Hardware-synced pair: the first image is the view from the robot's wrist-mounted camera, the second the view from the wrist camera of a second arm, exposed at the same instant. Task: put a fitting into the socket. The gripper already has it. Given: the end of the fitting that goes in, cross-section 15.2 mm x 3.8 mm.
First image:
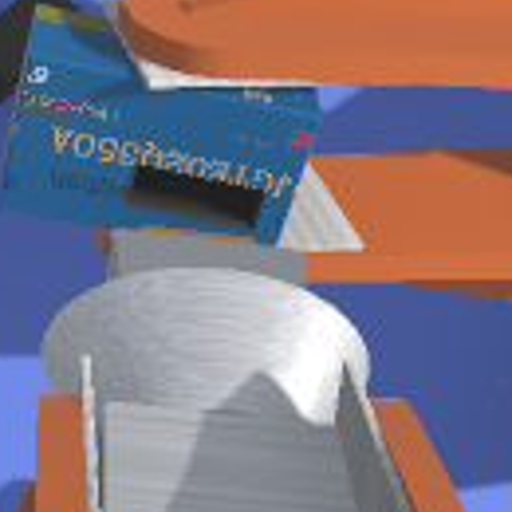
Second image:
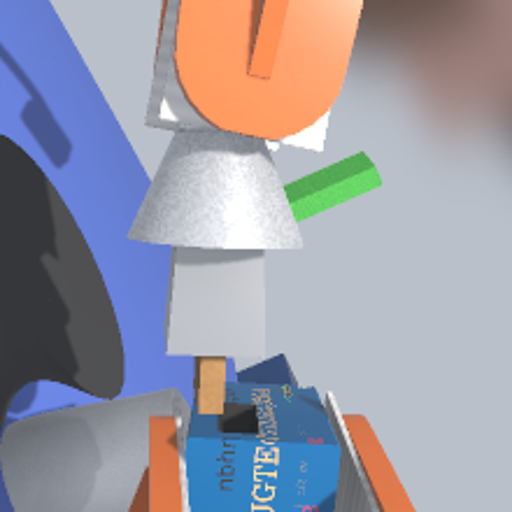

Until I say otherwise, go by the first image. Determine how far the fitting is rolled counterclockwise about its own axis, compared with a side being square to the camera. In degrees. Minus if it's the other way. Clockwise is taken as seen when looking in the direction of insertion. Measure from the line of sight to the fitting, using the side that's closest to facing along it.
-13.6
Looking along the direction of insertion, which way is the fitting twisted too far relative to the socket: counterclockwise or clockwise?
counterclockwise
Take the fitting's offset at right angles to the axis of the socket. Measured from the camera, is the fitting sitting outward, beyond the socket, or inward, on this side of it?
Outward
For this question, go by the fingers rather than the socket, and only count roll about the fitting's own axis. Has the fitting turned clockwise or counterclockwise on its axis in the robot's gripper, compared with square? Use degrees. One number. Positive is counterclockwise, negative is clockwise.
-4.5
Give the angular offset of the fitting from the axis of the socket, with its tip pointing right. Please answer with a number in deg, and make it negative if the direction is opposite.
0.0
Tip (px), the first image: (196, 242)
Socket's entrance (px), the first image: (194, 197)
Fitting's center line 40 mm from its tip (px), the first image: (213, 445)
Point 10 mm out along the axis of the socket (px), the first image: (198, 239)
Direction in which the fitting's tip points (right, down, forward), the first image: [0.02, -0.61, 0.79]
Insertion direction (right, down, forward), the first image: [0.02, -0.61, 0.79]
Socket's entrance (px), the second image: (237, 417)
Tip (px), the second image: (207, 401)
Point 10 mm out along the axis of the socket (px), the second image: (241, 357)
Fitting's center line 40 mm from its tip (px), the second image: (218, 149)
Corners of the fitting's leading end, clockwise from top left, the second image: (193, 390), (215, 391), (222, 414), (198, 413)
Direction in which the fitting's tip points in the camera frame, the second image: [-0.03, 0.98, 0.22]
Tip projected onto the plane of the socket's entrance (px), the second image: (206, 418)
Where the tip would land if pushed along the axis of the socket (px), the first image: (195, 231)
